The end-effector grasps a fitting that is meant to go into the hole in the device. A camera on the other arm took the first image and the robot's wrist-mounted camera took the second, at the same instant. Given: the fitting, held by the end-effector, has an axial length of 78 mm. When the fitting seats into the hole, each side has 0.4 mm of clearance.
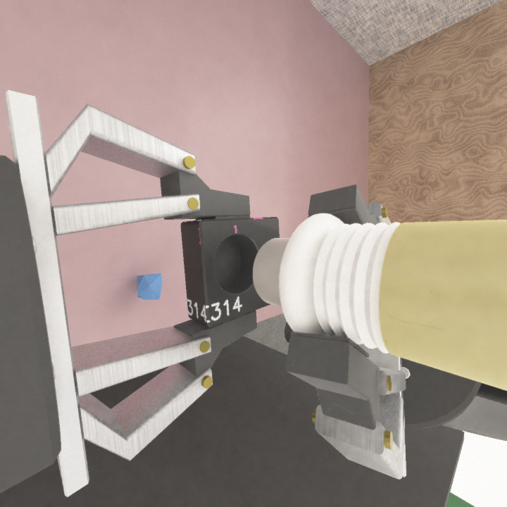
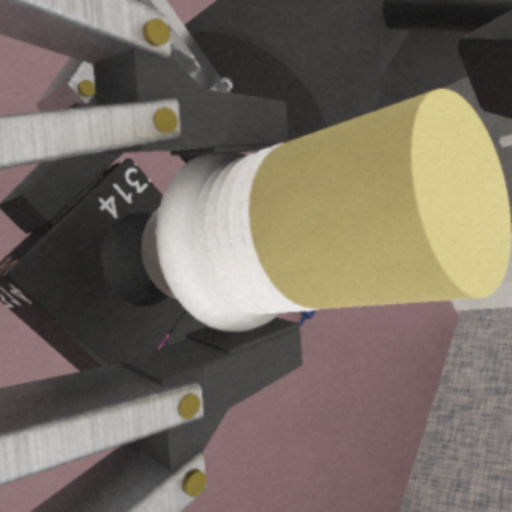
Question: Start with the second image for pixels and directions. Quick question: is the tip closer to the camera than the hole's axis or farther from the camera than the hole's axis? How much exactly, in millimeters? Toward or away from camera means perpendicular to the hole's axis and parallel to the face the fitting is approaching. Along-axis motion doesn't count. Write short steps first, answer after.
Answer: The second image: tip at (183, 249), hole at (146, 258)
The first image: tip at (274, 270), hole at (239, 264)
Let g be the gap along the axis, d the offset away from the second image's camera, and s the offset downward in the second image
s ≈ -0.2 mm
In the second image it looks 9.3 mm out along the axis: 0.55 g + 0.83 d = 9.3
In the first image it looks 14.1 mm out along the axis: 0.65 g - 0.71 d + 0.27 s = 14.1
Solving: g = 19.7 mm, d = -1.9 mm
=> Closer, 1.9 mm
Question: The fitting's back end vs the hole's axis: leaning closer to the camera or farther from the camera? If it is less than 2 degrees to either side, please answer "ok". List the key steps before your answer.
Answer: If it were straight, the fitting would be seen about 37° from end-on
It's seen about 36° from end-on
Its back end leans 37 - 36 = 1° closer to the camera, so its tip points farther from the camera
=> ok
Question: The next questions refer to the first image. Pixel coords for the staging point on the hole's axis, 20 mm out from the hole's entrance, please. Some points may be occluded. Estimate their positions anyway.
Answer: (272, 268)
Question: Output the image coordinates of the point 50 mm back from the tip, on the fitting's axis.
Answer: (430, 291)
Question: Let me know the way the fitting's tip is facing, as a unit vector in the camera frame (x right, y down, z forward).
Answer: [-0.69, -0.04, 0.72]
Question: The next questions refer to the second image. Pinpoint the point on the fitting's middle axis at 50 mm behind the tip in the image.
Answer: (335, 218)
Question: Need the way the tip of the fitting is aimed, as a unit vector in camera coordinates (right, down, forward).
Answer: [-0.74, 0.18, 0.64]
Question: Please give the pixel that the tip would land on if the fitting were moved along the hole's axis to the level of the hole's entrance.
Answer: (140, 259)
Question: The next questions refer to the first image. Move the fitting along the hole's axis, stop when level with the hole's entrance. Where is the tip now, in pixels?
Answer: (241, 266)
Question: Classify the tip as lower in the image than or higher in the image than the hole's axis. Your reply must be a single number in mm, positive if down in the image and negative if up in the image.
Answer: 0.9
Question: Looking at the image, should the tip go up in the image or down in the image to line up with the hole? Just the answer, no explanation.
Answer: Up
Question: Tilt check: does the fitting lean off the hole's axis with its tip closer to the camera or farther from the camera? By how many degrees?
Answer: Closer, 1 degree
